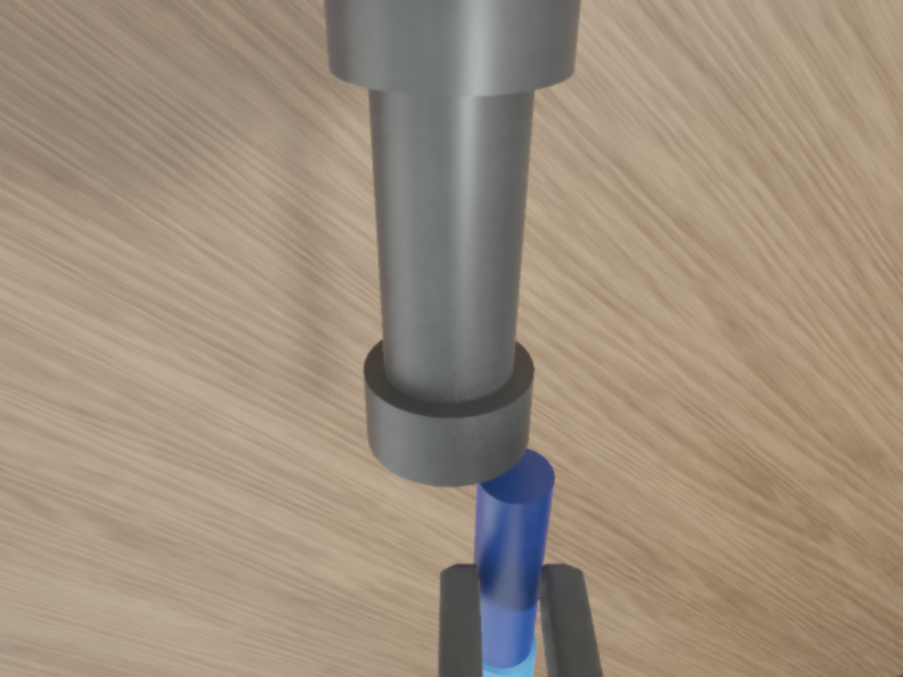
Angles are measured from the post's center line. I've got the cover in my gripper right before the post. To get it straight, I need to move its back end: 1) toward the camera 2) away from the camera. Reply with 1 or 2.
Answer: 1

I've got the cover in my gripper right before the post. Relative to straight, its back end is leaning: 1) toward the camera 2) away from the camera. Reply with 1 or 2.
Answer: 2

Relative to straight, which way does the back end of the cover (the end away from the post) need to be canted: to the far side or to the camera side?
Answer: Camera side

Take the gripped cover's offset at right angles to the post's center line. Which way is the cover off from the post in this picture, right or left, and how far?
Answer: Left, 7.5 mm

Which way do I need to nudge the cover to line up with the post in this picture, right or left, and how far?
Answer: Right, 7.5 mm

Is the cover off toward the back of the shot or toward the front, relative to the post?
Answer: Toward the back

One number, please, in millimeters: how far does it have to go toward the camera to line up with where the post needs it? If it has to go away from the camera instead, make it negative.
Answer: +2.4 mm
